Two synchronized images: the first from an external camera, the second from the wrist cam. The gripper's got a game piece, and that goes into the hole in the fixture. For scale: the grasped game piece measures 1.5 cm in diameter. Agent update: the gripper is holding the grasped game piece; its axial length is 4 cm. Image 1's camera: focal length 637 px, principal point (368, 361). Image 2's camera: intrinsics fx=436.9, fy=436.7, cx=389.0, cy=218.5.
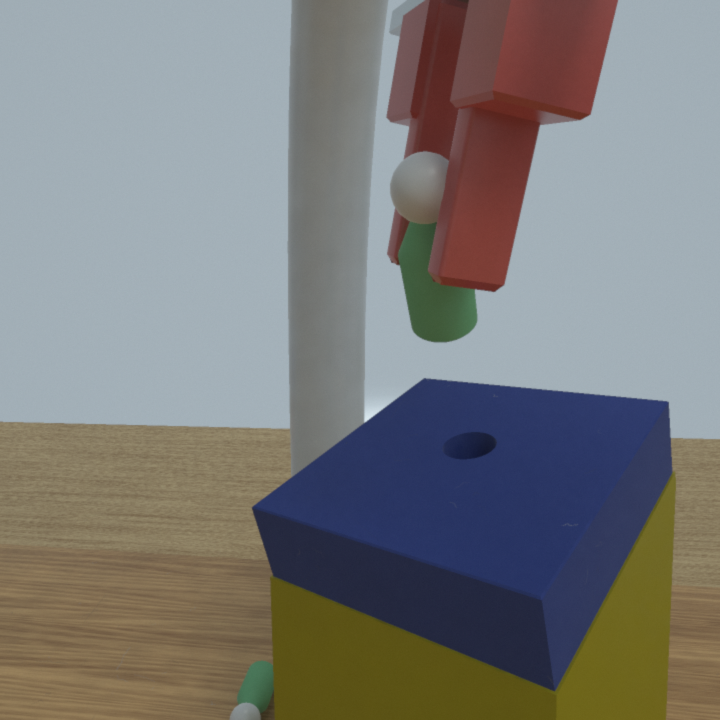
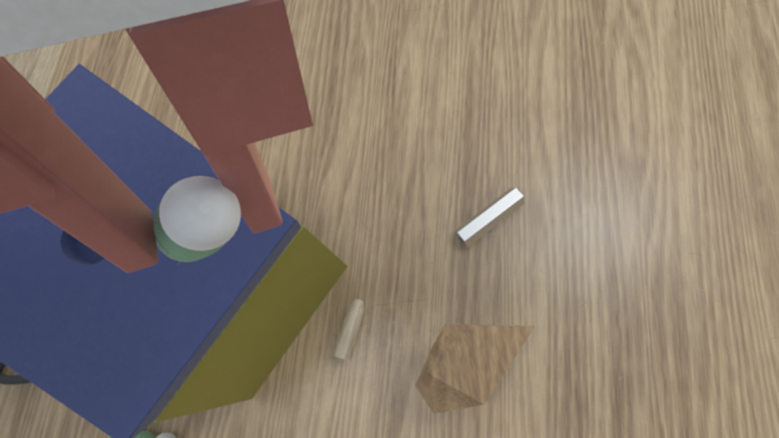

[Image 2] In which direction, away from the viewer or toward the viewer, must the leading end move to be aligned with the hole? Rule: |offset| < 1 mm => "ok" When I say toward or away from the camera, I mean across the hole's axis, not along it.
Away

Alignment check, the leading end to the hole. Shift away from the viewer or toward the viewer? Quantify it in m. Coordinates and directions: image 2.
Away, 0.0539 m

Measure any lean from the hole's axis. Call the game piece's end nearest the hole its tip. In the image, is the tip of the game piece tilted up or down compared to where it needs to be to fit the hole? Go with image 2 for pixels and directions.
down

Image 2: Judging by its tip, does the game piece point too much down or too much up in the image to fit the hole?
down

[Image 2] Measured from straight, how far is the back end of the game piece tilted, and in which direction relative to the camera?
20°, toward the camera

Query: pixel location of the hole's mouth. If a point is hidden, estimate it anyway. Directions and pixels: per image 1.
(469, 445)

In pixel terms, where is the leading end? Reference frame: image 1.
(444, 322)

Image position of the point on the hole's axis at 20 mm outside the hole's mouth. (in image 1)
(460, 392)

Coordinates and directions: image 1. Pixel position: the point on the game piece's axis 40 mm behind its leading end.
(419, 155)

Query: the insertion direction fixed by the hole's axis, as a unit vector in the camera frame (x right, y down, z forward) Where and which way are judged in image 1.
[0.21, 0.92, 0.34]

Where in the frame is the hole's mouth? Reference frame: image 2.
(87, 240)

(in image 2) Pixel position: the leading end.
(187, 231)

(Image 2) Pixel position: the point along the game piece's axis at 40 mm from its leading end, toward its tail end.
(205, 208)

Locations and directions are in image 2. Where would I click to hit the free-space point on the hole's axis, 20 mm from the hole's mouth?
(54, 235)

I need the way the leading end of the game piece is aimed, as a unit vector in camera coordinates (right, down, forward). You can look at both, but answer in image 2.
[-0.48, 0.12, 0.87]

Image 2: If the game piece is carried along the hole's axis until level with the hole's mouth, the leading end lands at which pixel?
(239, 246)

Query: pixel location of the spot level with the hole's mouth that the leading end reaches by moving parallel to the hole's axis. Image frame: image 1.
(483, 545)
